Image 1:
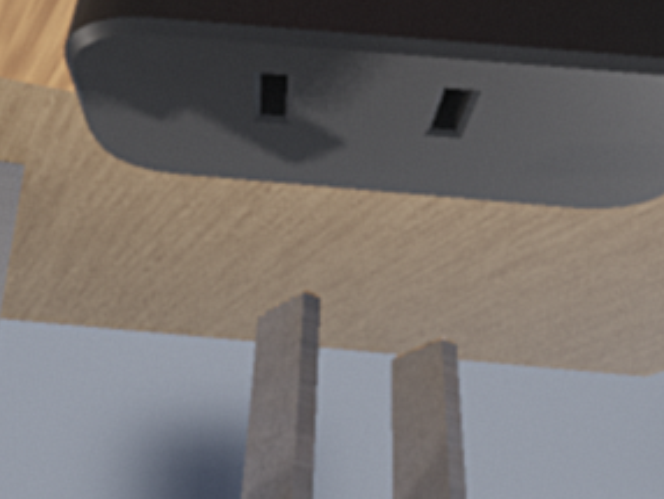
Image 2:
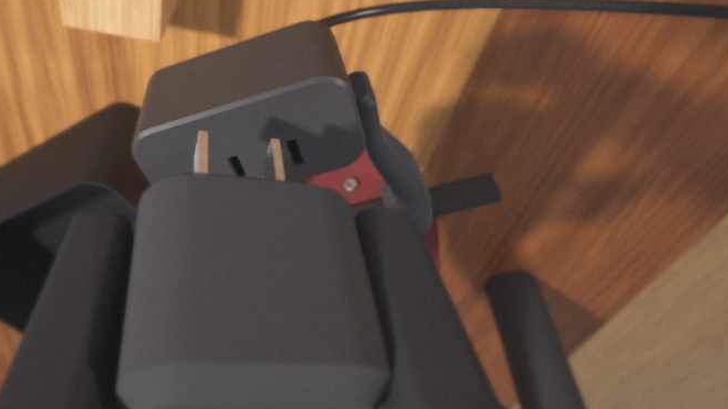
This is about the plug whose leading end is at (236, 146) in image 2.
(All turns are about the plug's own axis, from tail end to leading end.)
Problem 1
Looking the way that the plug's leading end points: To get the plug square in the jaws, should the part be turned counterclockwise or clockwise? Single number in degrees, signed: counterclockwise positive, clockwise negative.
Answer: 12
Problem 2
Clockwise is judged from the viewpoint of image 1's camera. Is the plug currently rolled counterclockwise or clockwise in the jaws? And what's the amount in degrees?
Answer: clockwise, 12°
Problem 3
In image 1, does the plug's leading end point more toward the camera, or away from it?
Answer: away
